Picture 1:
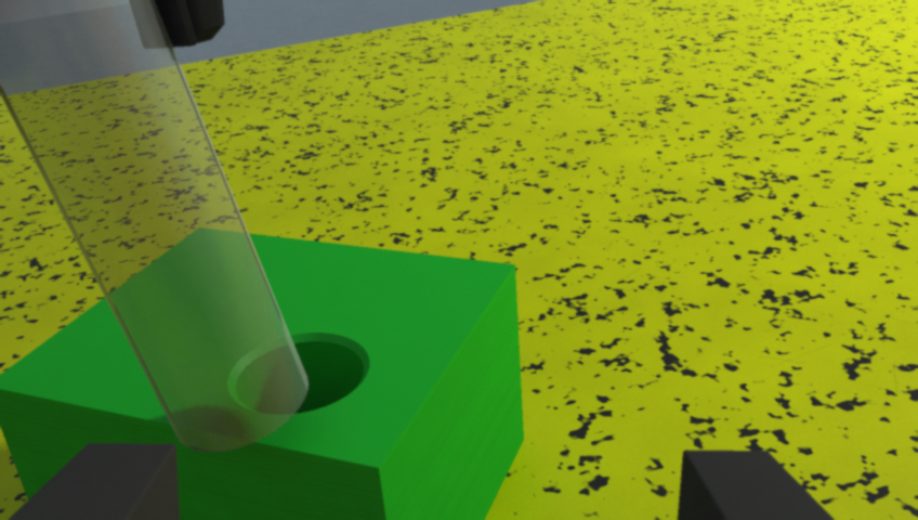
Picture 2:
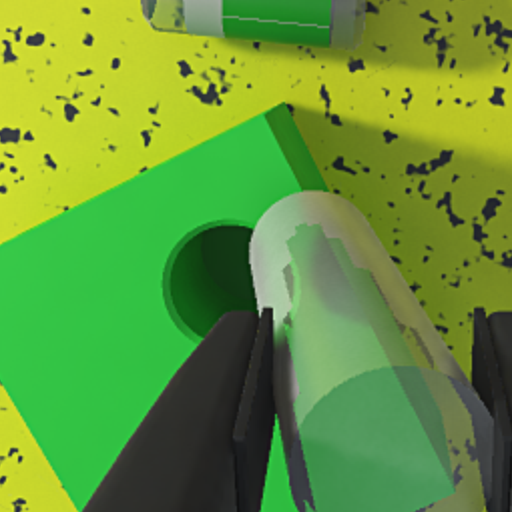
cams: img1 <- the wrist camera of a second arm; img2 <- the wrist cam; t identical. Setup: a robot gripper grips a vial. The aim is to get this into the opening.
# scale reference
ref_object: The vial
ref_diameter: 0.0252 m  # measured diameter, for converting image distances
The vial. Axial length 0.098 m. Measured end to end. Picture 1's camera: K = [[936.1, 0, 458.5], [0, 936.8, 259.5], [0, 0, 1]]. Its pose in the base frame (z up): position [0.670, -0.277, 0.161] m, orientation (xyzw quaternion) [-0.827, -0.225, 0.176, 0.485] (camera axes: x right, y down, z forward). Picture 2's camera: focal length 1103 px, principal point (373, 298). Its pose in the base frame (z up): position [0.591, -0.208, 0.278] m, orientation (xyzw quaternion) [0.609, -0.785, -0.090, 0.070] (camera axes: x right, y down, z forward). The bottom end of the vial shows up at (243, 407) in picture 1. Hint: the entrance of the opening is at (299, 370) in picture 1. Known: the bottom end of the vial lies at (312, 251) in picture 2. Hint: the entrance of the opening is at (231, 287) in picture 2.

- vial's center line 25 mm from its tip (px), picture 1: (192, 296)
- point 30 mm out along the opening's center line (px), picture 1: (274, 238)
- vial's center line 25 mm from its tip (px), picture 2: (326, 286)
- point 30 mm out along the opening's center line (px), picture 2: (210, 323)
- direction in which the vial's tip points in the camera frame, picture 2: [-0.15, -0.30, 0.94]
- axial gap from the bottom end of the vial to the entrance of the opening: 5 mm
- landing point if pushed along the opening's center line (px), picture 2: (313, 246)
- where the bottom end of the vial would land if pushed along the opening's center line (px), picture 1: (248, 428)
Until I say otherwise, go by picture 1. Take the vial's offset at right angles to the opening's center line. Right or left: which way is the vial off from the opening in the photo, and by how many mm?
Left, 12 mm
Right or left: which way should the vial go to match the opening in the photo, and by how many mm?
Right, 12 mm
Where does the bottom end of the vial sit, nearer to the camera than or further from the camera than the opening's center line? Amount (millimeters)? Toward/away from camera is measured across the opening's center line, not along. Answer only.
15 mm nearer
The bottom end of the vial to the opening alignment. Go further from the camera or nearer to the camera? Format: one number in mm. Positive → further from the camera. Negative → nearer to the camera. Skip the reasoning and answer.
15
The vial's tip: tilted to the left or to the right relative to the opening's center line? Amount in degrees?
10° right
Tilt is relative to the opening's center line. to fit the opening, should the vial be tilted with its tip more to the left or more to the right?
left
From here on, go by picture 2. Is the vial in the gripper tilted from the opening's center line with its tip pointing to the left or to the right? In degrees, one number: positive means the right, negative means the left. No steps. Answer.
-9
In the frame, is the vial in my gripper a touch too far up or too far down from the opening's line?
up
